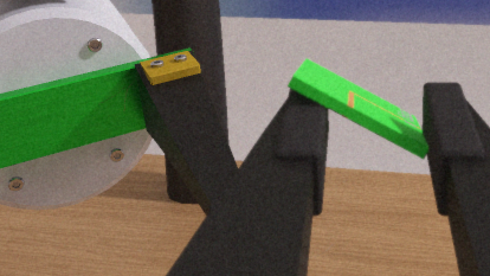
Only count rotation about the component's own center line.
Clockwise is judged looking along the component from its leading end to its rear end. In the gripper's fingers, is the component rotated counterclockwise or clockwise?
counterclockwise

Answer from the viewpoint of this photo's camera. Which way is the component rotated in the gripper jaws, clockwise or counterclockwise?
clockwise
